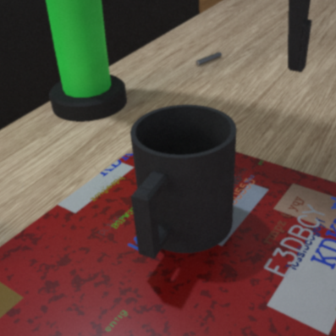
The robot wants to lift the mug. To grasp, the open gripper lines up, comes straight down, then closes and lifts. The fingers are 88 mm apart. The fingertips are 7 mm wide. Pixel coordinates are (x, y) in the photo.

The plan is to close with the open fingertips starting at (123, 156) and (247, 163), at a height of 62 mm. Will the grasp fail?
No.
